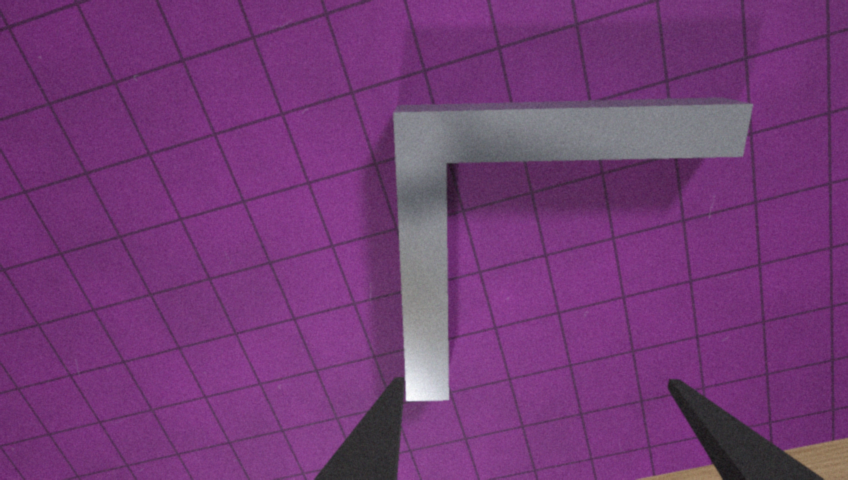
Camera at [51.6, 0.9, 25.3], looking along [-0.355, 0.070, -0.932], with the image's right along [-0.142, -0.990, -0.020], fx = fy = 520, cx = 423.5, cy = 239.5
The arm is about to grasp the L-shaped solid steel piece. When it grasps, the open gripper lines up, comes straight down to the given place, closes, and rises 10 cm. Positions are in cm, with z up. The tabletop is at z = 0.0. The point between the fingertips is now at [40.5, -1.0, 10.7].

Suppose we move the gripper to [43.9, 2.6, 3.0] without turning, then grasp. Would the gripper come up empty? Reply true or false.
true
